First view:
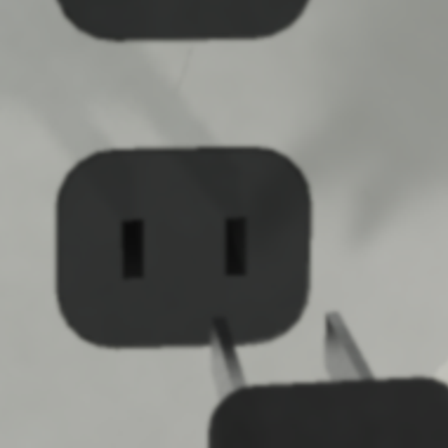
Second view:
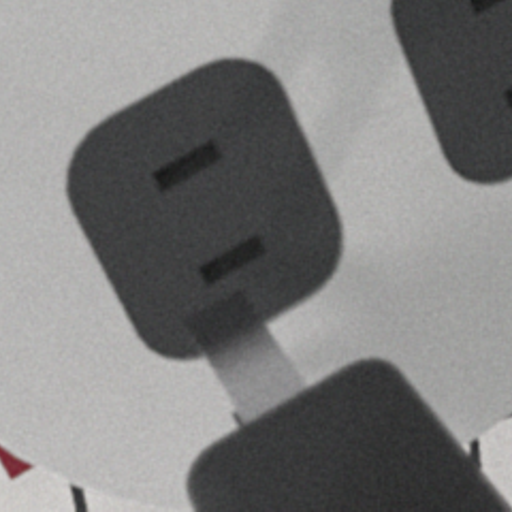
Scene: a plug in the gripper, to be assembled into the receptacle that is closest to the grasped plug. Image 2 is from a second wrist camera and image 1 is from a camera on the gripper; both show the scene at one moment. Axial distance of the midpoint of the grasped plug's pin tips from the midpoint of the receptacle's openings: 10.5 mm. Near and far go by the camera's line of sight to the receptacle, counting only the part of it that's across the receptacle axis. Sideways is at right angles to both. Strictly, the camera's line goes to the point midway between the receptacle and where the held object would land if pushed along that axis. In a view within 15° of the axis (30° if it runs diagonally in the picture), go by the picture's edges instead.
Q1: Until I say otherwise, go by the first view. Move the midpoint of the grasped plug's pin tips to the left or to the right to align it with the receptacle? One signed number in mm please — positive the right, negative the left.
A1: -7.0
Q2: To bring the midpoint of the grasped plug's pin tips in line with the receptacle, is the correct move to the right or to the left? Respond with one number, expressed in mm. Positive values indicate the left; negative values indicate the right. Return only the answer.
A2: 7.0
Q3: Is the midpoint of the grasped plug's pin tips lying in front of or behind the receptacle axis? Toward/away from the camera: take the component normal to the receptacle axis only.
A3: behind
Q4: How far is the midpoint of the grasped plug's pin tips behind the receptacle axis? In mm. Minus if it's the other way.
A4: 7.4
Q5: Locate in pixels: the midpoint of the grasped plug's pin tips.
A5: [274, 339]
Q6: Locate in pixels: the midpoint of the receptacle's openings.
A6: [184, 248]
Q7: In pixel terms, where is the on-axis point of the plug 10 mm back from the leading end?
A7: [300, 404]
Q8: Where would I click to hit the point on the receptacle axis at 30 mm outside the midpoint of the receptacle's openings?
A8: [225, 425]
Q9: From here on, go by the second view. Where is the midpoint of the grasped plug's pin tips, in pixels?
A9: [237, 355]
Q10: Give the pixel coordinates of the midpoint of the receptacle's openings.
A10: [210, 213]
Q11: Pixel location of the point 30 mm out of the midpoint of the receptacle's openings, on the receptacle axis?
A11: [338, 374]
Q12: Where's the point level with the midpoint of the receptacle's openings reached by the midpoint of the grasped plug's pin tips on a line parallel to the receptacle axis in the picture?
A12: [200, 301]
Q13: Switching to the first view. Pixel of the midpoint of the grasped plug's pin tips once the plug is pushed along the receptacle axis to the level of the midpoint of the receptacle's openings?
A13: [254, 286]
